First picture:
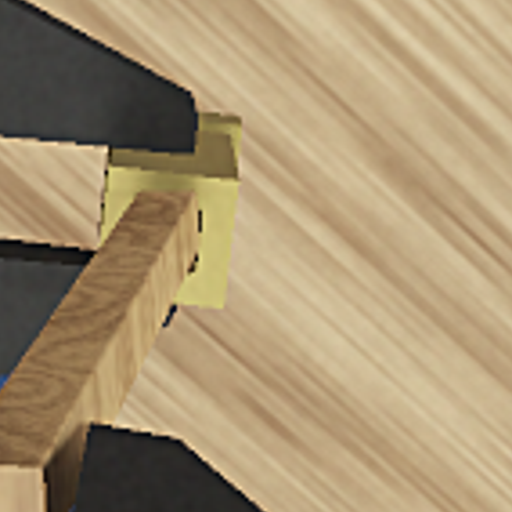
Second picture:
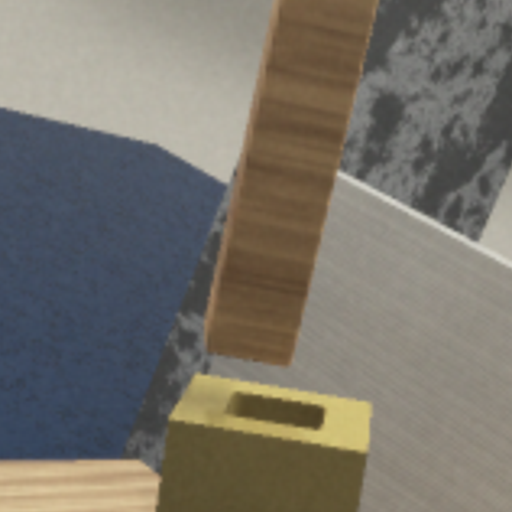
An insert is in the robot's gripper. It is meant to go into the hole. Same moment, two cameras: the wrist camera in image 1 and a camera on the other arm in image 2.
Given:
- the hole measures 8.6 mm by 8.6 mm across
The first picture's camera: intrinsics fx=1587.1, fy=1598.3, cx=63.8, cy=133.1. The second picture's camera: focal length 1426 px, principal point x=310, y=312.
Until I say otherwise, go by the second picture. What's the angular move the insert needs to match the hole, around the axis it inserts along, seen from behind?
10 degrees clockwise
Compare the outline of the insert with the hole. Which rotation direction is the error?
Counterclockwise
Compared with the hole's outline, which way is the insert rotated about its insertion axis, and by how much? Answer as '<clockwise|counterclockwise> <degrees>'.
counterclockwise 10
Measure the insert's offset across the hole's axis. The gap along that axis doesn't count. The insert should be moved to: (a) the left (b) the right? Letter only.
b
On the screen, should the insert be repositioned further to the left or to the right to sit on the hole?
It should be repositioned further to the right.
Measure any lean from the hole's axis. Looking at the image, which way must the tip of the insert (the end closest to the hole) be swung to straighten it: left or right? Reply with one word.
right
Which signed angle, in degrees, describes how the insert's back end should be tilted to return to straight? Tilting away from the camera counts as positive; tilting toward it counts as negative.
+8°
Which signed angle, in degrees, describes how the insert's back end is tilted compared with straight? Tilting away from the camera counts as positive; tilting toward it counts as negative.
-8°
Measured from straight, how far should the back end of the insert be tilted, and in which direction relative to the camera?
8°, away from the camera
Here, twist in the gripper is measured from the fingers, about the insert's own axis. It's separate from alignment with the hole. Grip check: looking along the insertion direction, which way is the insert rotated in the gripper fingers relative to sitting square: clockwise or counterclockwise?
Counterclockwise
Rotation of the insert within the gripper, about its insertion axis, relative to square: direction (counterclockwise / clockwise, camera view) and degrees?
counterclockwise, 13°
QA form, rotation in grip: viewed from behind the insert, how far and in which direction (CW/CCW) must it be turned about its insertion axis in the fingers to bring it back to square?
13° CW
